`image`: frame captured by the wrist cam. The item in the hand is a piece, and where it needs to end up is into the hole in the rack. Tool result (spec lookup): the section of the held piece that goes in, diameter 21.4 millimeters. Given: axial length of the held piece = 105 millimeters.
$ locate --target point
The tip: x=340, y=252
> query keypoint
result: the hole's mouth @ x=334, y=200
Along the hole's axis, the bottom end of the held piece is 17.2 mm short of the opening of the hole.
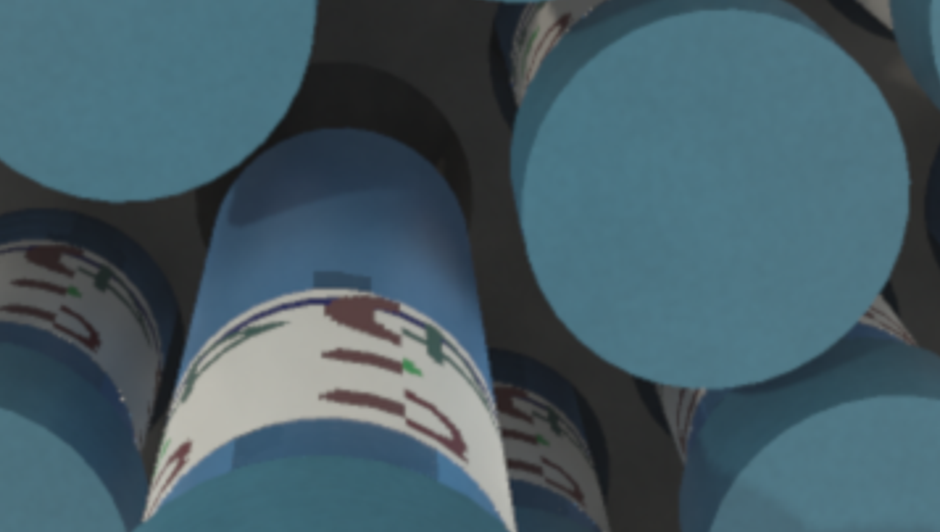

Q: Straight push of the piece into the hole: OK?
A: Yes. It's lined up and straight, so push it straight in.
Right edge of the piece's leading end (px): x=455, y=252
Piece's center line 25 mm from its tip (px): x=337, y=334
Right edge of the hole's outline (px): x=472, y=200
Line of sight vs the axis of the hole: 13°
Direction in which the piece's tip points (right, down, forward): [0.00, -0.33, 0.94]
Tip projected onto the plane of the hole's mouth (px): x=342, y=205
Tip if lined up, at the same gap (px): x=331, y=246
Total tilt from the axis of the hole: 0°
